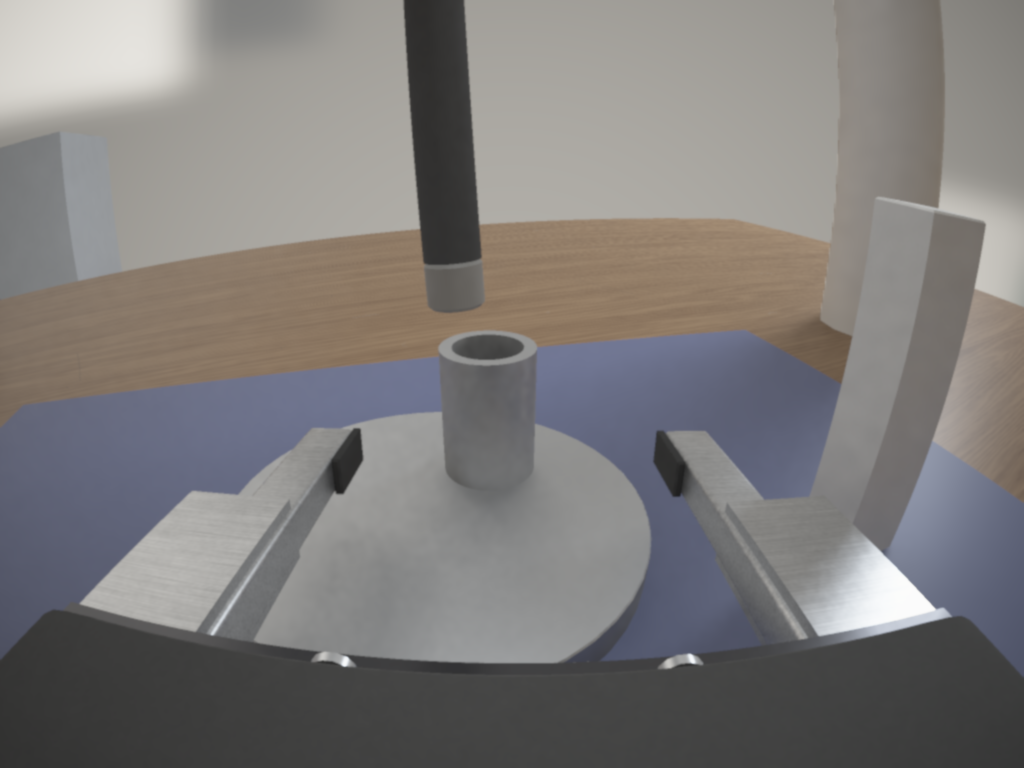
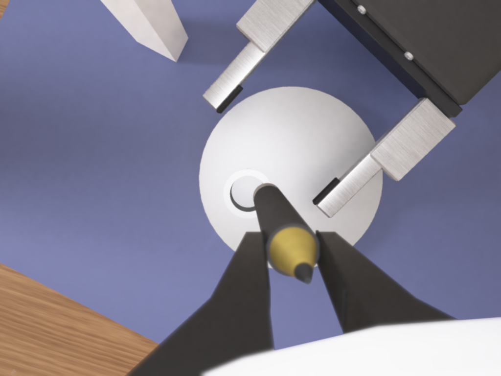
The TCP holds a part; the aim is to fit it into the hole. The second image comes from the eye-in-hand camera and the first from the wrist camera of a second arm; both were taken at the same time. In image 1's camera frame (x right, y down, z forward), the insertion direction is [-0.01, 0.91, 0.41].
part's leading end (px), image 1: (456, 306)
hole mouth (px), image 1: (487, 346)
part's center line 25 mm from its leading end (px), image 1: (448, 208)
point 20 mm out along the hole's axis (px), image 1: (487, 274)
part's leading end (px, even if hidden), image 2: (267, 196)
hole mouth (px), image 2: (248, 193)
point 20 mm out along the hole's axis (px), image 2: (248, 196)
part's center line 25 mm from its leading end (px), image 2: (271, 205)
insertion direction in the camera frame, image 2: [-0.01, -0.05, 1.00]
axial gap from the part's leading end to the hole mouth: 13 mm
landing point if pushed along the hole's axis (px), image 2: (265, 195)
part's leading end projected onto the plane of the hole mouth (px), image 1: (458, 354)
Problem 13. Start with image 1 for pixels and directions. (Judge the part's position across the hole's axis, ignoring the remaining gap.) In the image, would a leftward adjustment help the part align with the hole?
No
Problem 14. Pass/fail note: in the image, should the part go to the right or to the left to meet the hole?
To the right
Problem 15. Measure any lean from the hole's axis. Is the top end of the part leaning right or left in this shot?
Left.
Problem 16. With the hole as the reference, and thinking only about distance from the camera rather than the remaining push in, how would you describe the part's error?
Closer to the camera than the target
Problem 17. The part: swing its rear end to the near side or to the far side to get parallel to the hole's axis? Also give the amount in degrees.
2° to the near side
